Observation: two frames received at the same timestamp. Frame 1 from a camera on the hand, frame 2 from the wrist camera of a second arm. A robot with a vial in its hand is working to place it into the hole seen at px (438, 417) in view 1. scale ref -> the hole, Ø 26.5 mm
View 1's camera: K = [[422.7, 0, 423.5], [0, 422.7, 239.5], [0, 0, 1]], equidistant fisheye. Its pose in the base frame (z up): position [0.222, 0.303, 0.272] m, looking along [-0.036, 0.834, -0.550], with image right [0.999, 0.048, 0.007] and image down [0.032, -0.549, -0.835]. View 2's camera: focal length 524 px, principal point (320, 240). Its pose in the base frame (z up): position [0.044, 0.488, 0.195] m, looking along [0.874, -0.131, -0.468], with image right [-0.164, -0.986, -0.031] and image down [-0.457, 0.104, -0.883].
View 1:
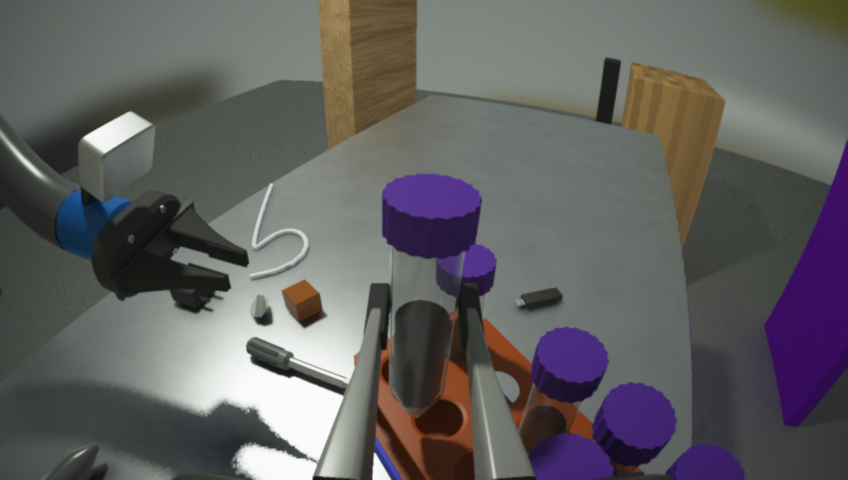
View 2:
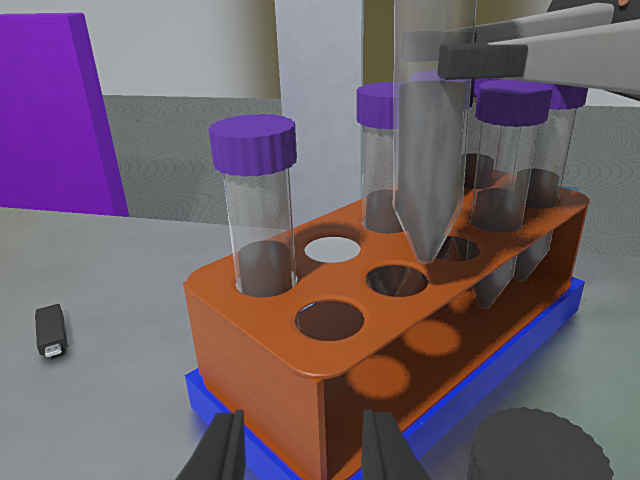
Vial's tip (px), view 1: (414, 412)
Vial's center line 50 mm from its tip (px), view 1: (420, 346)
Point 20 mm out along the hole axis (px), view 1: (440, 396)
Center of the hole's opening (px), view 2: (396, 277)
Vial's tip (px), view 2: (425, 260)
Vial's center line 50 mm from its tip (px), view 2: (429, 133)
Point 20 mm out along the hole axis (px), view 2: (398, 235)
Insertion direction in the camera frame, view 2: [0.03, 0.88, 0.47]
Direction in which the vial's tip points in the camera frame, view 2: [0.05, 0.91, 0.42]
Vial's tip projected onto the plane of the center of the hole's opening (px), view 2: (422, 291)
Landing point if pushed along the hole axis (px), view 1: (414, 427)

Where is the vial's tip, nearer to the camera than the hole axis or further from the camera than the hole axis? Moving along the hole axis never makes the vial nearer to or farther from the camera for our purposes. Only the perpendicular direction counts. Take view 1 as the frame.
Nearer

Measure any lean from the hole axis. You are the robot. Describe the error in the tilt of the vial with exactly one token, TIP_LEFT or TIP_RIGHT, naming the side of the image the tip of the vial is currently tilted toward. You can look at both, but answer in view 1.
TIP_LEFT

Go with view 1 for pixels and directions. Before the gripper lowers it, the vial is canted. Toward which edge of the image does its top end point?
Right

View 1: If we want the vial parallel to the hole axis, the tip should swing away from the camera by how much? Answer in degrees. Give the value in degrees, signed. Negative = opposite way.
+1

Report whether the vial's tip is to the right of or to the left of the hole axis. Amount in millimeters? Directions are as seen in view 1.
Left, 13 mm

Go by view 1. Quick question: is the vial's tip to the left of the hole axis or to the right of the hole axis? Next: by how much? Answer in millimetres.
Left, 13 mm
